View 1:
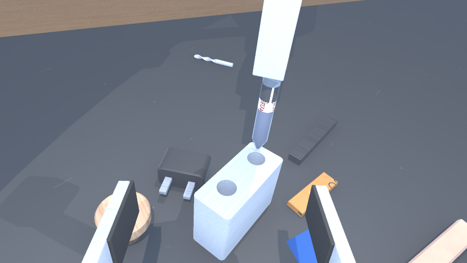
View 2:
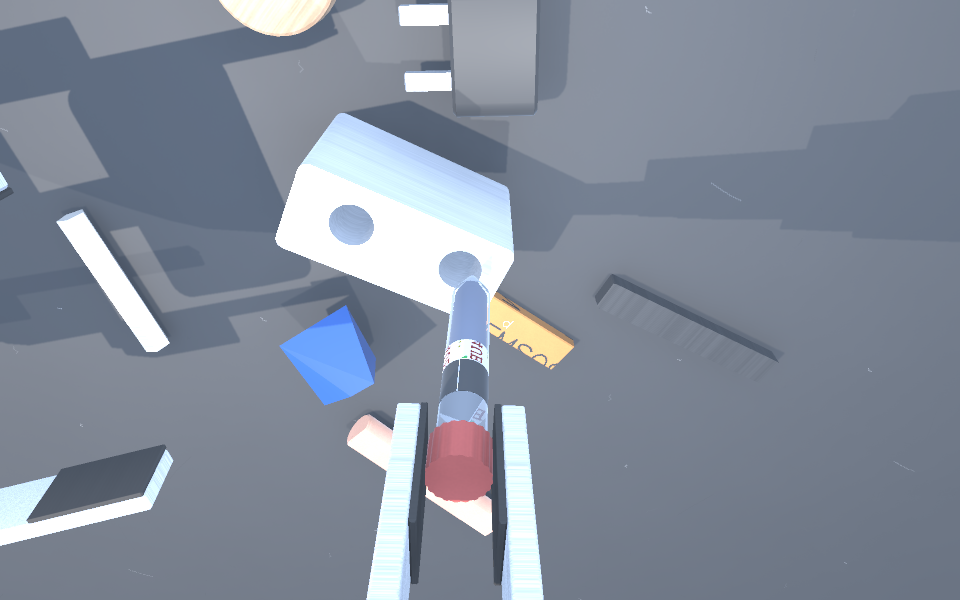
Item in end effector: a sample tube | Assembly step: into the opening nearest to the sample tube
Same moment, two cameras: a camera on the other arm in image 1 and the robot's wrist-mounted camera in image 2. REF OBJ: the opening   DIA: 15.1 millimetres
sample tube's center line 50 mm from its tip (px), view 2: [465, 374]
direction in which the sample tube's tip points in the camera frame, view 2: [0.03, -0.54, 0.84]
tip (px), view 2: [472, 279]
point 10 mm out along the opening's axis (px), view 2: [459, 285]
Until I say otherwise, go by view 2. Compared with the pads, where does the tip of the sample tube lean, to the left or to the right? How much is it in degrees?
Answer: right, 2 degrees
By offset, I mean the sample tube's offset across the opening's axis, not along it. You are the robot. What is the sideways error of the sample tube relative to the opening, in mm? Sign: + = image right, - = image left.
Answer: +4 mm
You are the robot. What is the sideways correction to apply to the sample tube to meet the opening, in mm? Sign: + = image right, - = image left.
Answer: -4 mm
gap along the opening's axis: 7 mm
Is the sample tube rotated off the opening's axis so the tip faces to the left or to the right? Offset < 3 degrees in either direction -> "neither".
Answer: neither
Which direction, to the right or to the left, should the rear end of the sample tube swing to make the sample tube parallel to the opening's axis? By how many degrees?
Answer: right, 1 degree
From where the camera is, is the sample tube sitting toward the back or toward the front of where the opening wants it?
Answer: front
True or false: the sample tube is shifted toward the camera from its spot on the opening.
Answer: True
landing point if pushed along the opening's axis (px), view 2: [472, 268]
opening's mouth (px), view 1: [256, 158]
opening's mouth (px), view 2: [460, 270]
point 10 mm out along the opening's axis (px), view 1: [258, 149]
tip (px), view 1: [257, 148]
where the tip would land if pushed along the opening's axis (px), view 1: [256, 154]
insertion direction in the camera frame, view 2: [0.01, -0.54, 0.84]
